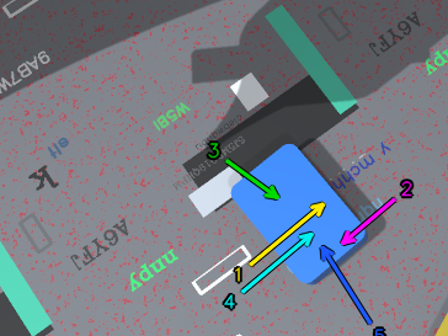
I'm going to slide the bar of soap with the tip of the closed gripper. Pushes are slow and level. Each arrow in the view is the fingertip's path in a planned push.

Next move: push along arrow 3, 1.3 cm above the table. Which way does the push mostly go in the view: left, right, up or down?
right

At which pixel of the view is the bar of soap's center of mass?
(300, 214)

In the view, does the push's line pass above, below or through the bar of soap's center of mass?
Through it

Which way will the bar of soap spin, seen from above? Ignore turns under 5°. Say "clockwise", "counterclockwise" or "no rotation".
no rotation
